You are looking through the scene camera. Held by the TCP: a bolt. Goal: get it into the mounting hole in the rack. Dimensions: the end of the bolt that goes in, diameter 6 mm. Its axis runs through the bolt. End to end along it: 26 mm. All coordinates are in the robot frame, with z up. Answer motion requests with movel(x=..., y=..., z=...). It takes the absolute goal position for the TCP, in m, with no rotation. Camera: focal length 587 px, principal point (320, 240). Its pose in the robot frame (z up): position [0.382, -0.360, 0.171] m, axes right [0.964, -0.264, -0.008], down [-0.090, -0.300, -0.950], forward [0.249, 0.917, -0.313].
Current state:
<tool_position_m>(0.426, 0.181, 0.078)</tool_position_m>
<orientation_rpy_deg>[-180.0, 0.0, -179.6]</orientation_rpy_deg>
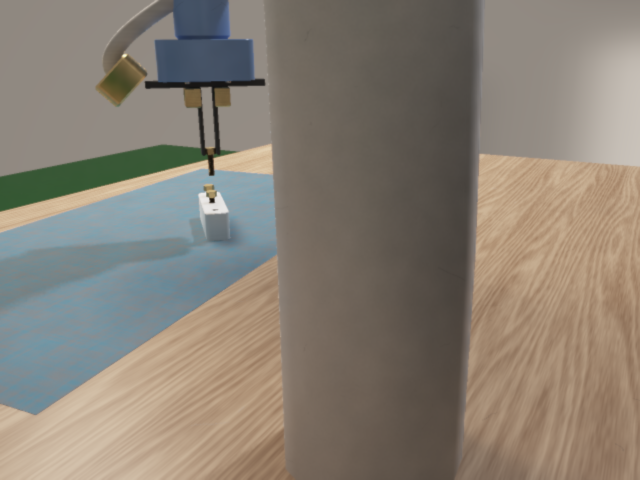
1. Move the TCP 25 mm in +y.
movel(x=0.426, y=0.206, z=0.078)
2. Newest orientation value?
[-180.0, 0.0, -179.6]
